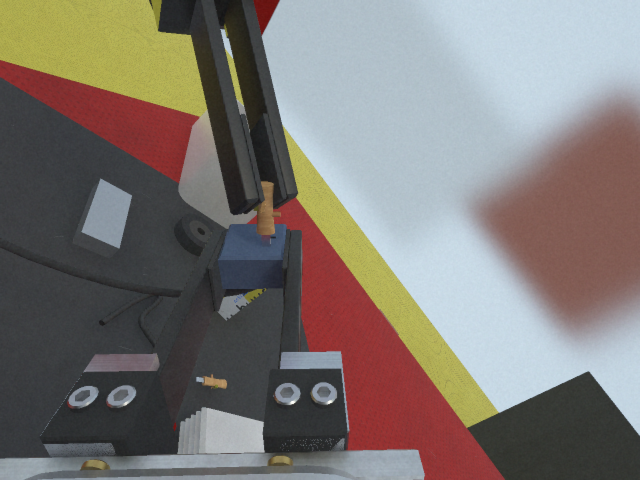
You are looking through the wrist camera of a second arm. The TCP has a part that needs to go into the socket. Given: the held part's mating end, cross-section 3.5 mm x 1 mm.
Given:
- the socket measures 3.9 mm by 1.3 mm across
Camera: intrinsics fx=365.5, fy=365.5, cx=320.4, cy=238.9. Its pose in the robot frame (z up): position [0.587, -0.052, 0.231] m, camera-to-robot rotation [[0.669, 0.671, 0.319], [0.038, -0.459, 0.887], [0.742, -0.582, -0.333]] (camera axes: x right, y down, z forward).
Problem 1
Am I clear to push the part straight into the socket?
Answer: No. Move the part 2.1 mm right and 6.3 mm away from the camera. Then slide it straight in.
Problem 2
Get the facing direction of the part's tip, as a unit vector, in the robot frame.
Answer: [0.70, 0.11, -0.70]
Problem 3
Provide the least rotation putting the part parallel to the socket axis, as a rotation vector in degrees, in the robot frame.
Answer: [0, -1, 0]
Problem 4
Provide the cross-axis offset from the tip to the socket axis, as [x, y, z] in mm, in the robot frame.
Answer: [0.0, 6.6, 1.1]
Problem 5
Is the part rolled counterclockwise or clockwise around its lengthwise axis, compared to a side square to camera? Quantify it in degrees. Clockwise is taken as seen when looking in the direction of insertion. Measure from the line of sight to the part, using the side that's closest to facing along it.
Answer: Unclear from this view: somewhere between 51° clockwise and 0°. A closer look or another angle would help.
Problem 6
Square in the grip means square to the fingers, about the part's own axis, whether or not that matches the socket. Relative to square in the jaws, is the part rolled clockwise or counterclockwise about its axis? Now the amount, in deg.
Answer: Unclear from this view: probably between 35° clockwise and 15° counterclockwise. A closer look or another angle would help.
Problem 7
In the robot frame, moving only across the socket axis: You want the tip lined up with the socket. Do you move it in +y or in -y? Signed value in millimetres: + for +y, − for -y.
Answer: 6.6
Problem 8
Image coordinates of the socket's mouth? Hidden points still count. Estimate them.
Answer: [270, 237]
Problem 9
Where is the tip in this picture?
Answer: [266, 245]
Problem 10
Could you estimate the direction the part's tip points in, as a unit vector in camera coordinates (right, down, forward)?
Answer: [-0.04, 0.83, 0.56]
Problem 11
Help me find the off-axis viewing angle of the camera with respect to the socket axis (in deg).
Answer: 57
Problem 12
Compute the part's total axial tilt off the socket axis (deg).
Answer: 1
